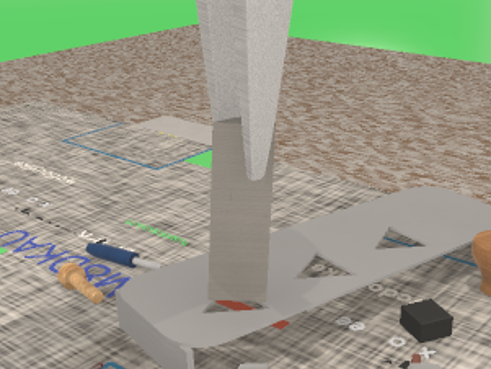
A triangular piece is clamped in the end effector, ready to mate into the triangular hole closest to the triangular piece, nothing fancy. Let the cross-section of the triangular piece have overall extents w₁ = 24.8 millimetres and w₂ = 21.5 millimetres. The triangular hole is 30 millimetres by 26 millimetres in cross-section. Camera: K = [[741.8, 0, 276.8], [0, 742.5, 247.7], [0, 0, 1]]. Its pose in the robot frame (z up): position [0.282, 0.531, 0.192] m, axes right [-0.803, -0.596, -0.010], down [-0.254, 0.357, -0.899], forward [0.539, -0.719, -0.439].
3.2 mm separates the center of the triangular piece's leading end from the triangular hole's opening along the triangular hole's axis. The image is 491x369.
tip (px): (237, 294)
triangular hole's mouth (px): (234, 300)
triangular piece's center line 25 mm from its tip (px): (239, 239)
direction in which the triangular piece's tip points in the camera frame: [-0.05, 0.94, 0.32]
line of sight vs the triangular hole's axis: 60 degrees
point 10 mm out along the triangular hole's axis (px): (233, 280)
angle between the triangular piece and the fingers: 8 degrees
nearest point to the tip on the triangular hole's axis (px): (233, 294)
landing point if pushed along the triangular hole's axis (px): (237, 300)
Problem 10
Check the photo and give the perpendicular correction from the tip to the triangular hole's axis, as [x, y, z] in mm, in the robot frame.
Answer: [1.2, 0.9, 0.0]
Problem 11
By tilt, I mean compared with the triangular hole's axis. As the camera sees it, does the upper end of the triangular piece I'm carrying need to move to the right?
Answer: No
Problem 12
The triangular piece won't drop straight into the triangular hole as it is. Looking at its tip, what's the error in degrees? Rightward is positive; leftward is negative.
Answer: -4°
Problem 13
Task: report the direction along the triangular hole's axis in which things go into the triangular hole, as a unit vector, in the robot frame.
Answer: [0.00, 0.00, -1.00]
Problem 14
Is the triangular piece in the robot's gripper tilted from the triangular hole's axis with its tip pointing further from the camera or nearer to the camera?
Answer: nearer
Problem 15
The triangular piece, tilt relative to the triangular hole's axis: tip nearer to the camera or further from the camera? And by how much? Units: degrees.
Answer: nearer, 7 degrees
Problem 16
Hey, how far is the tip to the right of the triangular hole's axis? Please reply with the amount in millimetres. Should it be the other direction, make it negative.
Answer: 1.5
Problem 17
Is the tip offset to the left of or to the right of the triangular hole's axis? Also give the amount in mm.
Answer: right, 1.5 mm
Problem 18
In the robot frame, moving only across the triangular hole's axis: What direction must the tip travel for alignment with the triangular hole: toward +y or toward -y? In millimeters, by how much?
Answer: +y, 0.9 mm
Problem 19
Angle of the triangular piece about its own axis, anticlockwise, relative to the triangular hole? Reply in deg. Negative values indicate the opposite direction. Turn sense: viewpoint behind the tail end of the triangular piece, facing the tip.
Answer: -5
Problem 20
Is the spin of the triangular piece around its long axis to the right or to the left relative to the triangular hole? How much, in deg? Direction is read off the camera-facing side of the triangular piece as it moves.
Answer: left, 5 degrees
